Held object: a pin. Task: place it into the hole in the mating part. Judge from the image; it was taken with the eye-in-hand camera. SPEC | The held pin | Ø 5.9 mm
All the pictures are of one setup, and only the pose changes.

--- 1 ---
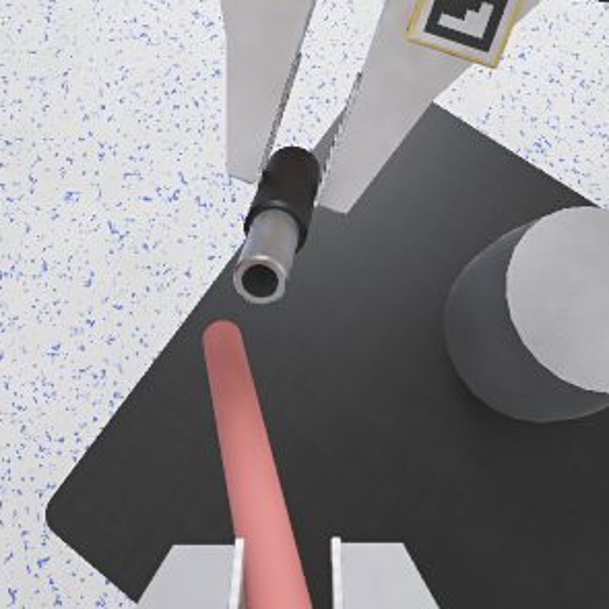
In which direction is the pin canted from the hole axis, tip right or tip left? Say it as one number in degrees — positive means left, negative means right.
+15
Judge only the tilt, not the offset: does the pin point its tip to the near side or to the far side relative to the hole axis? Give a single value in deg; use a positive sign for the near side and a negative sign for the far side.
-10

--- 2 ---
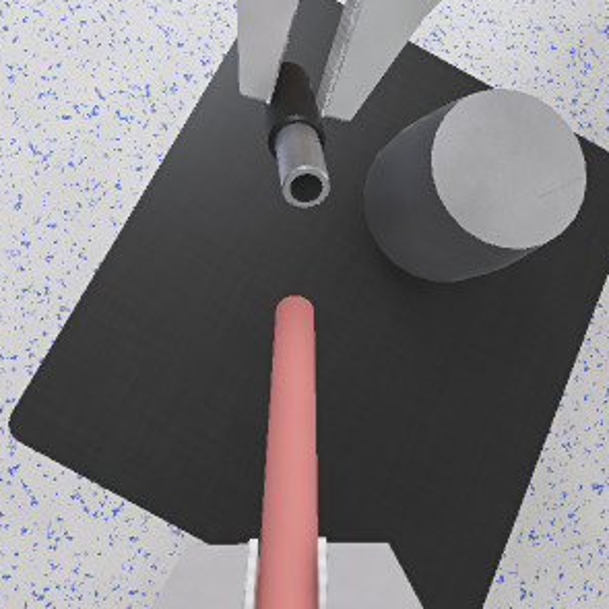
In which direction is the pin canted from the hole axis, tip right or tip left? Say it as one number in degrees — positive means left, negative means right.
-5
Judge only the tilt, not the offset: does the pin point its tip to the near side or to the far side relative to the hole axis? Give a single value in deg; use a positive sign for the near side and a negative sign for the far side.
-8
